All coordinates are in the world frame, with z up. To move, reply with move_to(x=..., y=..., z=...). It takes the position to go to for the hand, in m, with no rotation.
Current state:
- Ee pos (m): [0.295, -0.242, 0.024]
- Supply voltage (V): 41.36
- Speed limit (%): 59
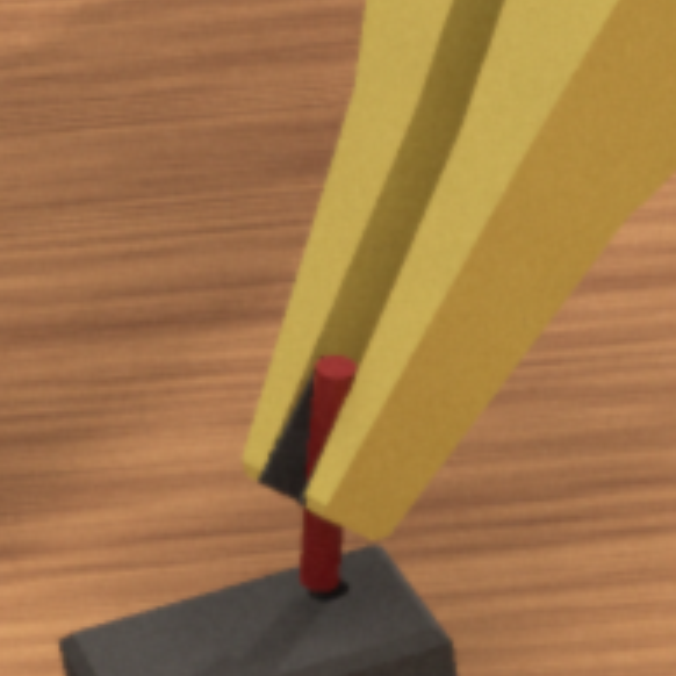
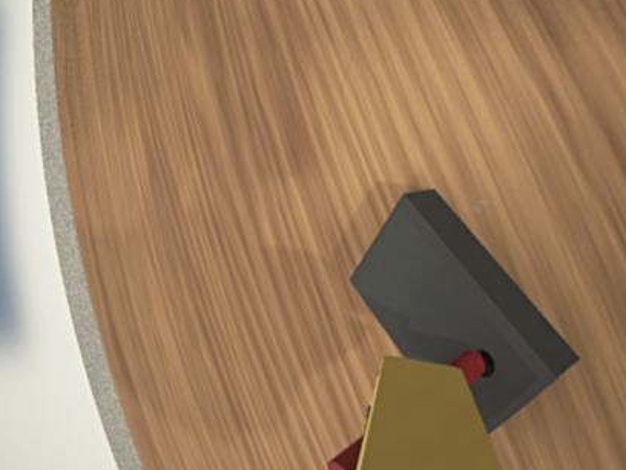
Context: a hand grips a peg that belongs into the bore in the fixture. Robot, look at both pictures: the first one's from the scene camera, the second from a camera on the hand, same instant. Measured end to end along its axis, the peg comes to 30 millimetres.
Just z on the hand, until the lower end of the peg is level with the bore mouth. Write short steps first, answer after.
Now at [0.295, -0.242, 0.024]
Move by [0.000, 0.000, -0.002]
x: 0.295 + 0.000 = 0.295
y: -0.242 + 0.000 = -0.242
z: 0.024 - 0.002 = 0.022
Answer: move_to(x=0.295, y=-0.242, z=0.022)
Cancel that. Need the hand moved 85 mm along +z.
move_to(x=0.295, y=-0.242, z=0.109)
